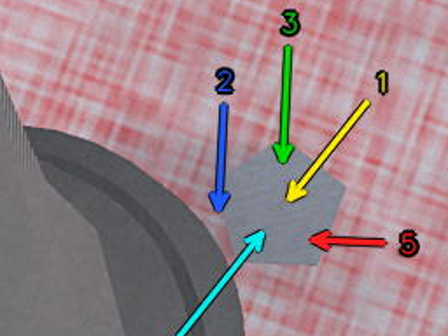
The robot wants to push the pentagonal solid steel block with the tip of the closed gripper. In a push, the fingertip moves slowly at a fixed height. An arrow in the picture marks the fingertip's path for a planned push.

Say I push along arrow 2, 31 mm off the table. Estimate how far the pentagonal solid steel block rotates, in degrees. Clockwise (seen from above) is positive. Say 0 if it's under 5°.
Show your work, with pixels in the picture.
The push goes from [224, 105] to [218, 208].
In the picture, it goes mostly down.
The center of mass is at [280, 209].
The push's line passes left of the center of mass.
Pushing down, left of the center of mass, turns it counterclockwise.
Answer: -39
